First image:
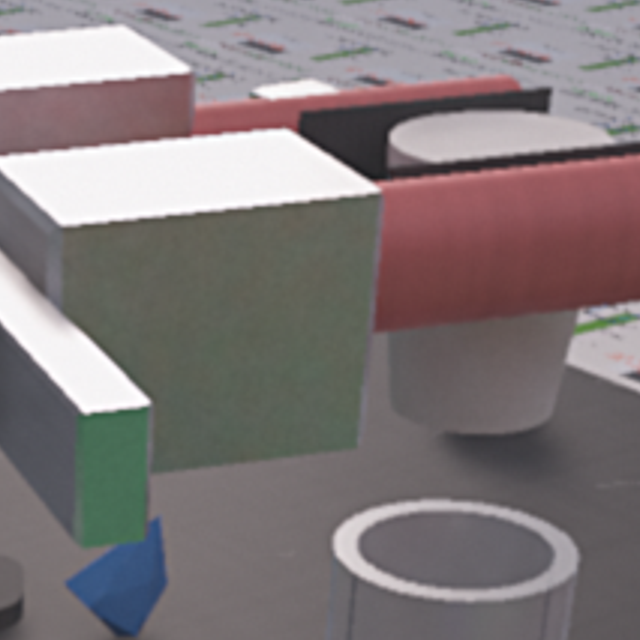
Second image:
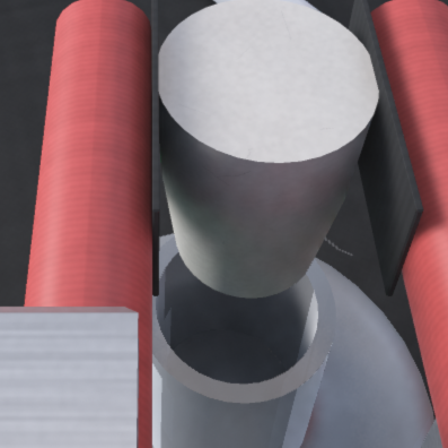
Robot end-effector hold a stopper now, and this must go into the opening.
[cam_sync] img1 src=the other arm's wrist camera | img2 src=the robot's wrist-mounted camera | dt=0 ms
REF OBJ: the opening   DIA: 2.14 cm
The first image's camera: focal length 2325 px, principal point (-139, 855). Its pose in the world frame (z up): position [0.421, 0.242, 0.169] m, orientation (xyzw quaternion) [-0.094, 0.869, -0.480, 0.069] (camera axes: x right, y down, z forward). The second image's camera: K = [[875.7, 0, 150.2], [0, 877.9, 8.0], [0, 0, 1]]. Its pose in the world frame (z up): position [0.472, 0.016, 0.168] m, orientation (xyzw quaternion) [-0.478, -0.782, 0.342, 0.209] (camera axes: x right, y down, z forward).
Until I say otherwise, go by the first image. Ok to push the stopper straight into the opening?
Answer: Yes. It's lined up and straight, so slide it straight in.
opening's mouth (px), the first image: (455, 548)
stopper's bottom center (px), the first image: (470, 404)
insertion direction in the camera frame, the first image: [0.03, 0.85, 0.53]
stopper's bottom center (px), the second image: (245, 233)
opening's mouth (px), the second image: (236, 303)
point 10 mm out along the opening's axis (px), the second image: (241, 262)
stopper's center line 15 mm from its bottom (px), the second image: (255, 154)
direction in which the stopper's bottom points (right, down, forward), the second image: [0.00, 0.73, 0.68]
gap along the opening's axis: 16.7 mm
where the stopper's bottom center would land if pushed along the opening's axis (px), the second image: (236, 304)
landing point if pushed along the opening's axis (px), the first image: (453, 548)
